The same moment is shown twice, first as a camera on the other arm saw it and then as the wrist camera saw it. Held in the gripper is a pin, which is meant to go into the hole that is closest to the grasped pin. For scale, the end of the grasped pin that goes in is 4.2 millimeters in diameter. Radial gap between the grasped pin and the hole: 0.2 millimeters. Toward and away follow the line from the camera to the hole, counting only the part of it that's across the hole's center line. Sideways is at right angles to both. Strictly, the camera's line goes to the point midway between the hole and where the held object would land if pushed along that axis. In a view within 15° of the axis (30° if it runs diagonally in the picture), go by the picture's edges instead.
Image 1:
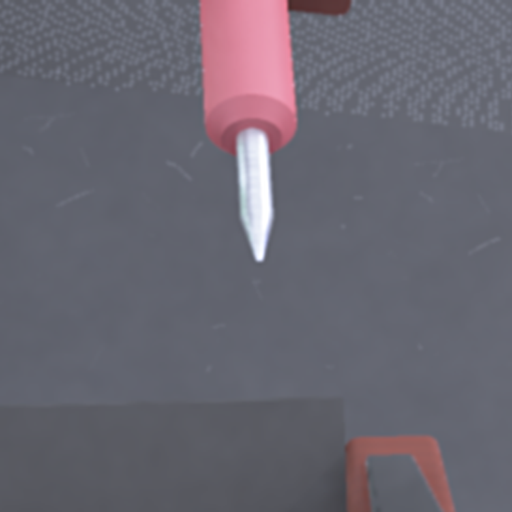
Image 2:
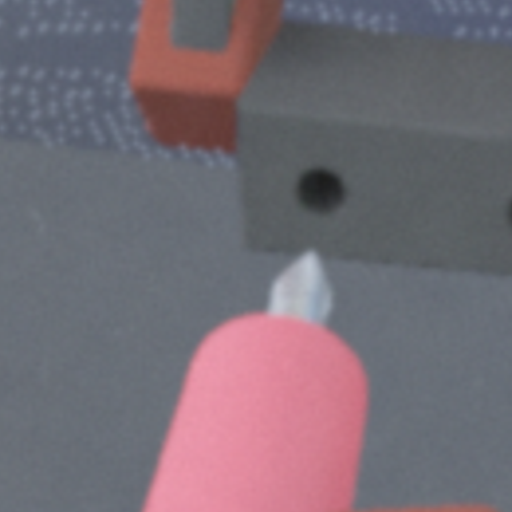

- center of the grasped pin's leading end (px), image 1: [259, 261]
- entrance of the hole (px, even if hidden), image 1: [280, 414]
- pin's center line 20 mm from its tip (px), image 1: [251, 129]
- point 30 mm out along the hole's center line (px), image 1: [278, 201]
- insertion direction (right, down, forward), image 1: [0.02, 0.97, -0.22]
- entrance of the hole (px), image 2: [321, 193]
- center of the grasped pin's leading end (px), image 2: [311, 254]
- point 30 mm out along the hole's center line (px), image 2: [258, 347]
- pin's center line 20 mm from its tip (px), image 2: [280, 386]
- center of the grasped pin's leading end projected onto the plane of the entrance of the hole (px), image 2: [347, 163]
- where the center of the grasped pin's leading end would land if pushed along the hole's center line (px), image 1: [260, 407]
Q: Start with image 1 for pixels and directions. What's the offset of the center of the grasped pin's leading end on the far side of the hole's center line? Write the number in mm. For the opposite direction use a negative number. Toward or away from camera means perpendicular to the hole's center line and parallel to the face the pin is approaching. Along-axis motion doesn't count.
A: -3
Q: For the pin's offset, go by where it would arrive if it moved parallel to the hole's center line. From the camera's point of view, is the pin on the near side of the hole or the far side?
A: The near side.
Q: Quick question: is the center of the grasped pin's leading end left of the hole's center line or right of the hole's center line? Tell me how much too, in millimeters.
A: 3 mm left
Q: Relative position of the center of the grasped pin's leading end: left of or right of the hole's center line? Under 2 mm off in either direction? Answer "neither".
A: left
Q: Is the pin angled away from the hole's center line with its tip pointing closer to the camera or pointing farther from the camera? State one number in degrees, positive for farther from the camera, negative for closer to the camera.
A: -3
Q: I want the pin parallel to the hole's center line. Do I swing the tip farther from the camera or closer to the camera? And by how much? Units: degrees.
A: 3 degrees farther
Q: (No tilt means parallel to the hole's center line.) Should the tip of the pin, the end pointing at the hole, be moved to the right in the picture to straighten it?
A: No
